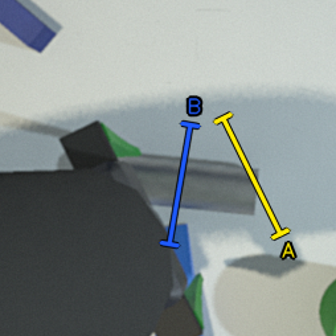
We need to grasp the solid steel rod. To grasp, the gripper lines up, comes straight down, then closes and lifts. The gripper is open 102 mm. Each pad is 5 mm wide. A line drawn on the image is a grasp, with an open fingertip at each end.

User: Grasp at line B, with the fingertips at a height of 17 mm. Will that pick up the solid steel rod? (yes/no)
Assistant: yes
